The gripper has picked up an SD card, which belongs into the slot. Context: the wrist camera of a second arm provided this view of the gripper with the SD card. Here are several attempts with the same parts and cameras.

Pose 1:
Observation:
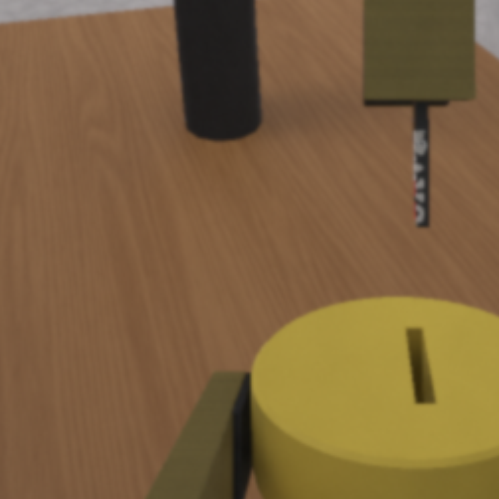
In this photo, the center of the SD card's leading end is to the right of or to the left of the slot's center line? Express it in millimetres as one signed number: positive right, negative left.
0

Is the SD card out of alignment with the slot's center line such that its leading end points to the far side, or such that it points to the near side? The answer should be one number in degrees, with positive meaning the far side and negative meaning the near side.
-11

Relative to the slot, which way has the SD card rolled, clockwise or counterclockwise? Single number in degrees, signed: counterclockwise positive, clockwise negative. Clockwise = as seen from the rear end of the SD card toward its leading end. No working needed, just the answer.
-3
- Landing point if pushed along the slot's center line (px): (419, 369)

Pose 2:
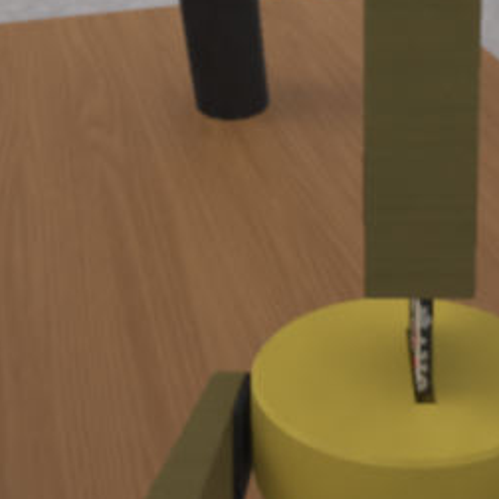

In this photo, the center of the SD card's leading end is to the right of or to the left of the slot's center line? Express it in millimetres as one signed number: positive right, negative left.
0

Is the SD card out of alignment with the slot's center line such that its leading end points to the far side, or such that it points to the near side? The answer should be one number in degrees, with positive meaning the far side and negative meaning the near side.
0

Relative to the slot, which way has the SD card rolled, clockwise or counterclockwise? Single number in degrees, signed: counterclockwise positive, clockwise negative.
0
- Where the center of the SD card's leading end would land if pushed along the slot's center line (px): (419, 362)

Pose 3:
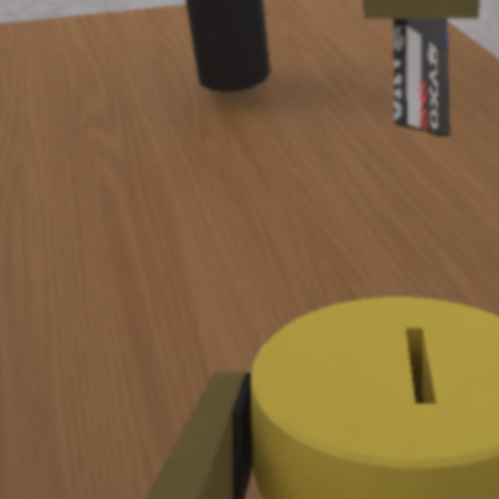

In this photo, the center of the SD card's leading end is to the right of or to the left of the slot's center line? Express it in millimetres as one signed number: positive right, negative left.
1

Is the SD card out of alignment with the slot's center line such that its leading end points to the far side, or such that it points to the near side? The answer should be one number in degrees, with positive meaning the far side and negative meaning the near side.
-17

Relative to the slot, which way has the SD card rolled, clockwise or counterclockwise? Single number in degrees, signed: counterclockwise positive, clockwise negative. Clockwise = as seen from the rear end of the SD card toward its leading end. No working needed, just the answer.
-22
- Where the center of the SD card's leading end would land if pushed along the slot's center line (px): (422, 384)

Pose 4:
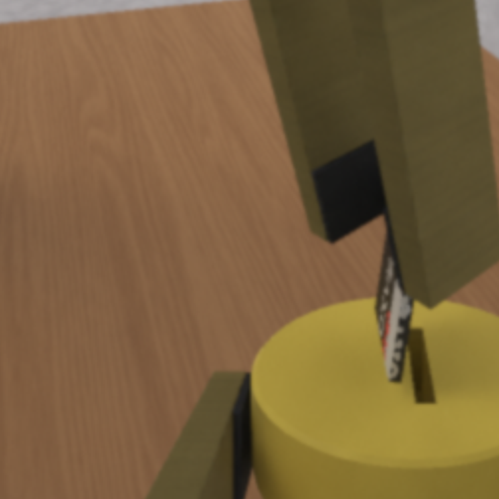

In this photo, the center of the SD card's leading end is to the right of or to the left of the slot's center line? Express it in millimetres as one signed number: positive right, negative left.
-6

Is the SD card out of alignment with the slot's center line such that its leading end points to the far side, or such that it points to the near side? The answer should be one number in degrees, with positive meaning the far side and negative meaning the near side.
1

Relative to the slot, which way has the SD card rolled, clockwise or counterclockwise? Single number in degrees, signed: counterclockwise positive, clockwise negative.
4
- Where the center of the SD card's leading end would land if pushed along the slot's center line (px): (386, 360)

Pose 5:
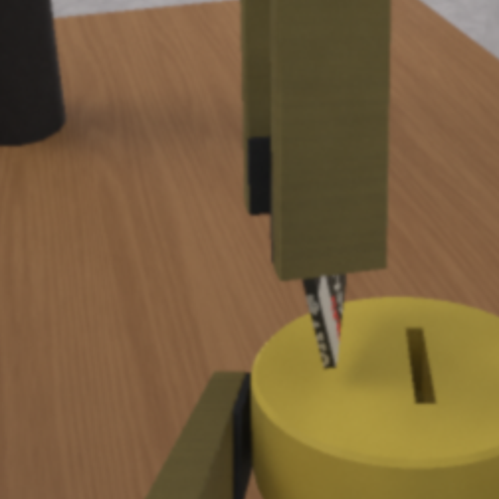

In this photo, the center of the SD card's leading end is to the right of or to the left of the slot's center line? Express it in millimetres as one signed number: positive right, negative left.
-15

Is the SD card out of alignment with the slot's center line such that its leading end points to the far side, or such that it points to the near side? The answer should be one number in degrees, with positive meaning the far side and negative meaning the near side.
13

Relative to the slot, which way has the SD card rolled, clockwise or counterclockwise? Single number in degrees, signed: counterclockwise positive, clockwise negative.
-4
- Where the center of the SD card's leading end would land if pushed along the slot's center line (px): (336, 350)

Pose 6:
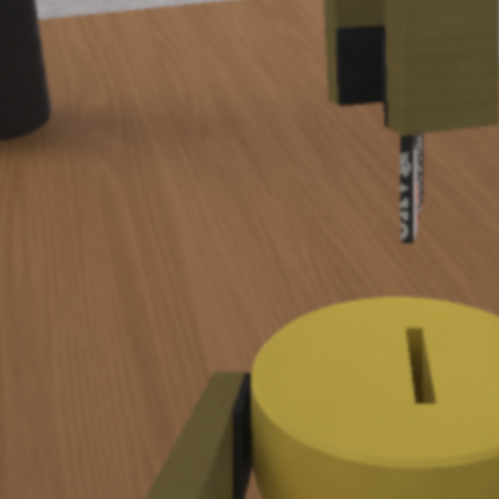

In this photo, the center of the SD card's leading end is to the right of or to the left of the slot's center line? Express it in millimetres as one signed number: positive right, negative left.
-1

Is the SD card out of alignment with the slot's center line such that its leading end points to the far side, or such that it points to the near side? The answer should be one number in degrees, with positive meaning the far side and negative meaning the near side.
0

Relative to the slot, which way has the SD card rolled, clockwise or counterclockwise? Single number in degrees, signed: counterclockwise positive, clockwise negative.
-9
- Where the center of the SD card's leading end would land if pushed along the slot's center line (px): (412, 354)

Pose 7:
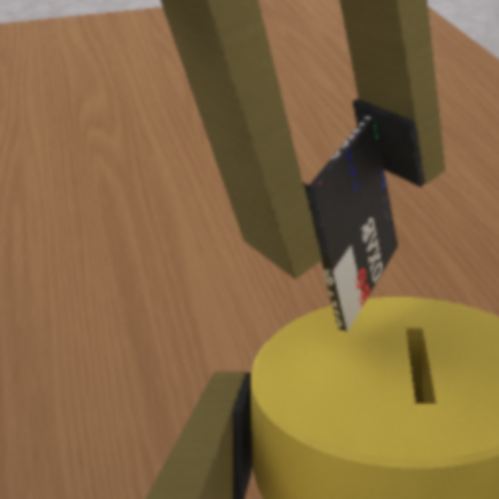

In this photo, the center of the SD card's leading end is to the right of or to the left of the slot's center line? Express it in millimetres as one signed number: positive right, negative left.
-9

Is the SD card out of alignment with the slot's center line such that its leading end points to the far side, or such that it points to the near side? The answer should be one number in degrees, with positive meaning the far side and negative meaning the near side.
20

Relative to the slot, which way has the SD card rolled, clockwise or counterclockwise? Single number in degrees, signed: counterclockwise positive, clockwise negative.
-28
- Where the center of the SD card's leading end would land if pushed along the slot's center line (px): (370, 318)

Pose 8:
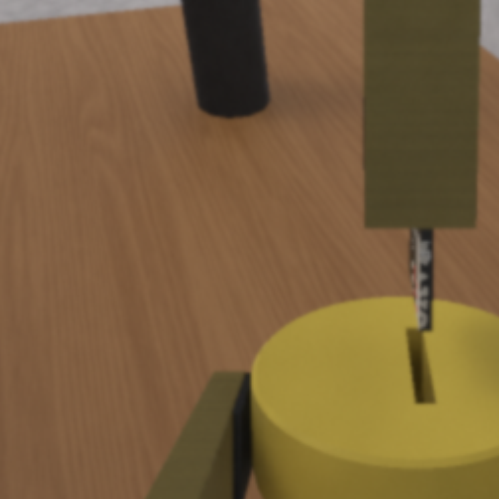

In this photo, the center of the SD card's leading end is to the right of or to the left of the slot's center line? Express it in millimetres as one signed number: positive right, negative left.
0

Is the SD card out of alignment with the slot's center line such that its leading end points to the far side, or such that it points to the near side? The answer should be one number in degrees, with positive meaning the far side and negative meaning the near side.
0

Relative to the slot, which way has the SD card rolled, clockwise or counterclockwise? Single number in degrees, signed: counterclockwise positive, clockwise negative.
0
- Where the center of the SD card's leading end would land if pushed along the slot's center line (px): (419, 362)
